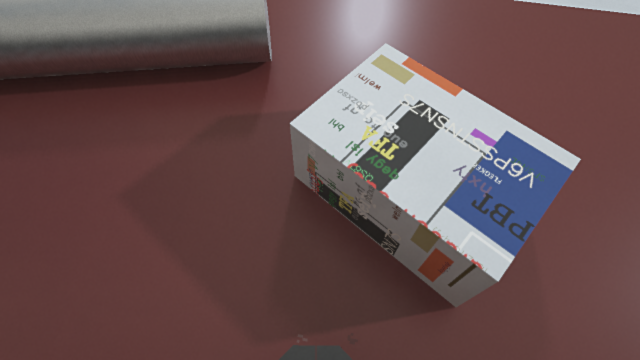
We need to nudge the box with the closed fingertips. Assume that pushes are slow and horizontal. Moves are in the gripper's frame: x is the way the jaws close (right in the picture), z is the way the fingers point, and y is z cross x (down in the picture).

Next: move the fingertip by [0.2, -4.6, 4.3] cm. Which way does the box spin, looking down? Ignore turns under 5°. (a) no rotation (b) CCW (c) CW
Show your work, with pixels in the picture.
The push goes from [316, 352] to [323, 141].
In the picture, it goes mostly up.
The center of mass is at [419, 168].
The push's line passes left of the center of mass.
Pushing up, left of the center of mass, turns it clockwise.
Answer: c

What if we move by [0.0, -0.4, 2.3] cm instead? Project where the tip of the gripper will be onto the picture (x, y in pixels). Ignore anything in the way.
[316, 286]

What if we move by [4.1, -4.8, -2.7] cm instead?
[604, 198]

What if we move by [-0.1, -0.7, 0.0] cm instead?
[312, 326]
